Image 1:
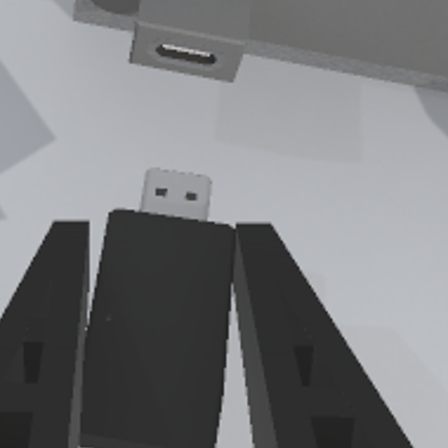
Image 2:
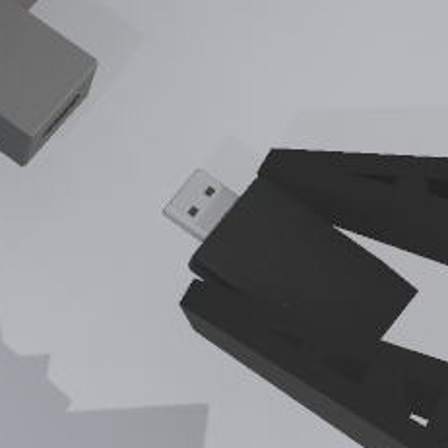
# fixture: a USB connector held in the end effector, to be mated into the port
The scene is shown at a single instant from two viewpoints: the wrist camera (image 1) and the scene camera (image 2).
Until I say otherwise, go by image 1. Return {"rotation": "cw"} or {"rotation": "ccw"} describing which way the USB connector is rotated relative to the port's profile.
{"rotation": "ccw"}
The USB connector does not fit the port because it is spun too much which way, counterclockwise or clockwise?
counterclockwise
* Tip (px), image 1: [178, 176]
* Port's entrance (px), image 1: [186, 54]
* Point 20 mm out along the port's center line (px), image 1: [168, 179]
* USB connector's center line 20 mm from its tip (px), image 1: [157, 331]
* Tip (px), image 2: [179, 190]
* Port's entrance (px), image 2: [61, 115]
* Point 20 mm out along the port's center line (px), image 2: [178, 199]
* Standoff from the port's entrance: 19.4 mm
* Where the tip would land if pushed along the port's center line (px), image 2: [66, 109]
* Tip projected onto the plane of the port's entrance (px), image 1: [194, 55]
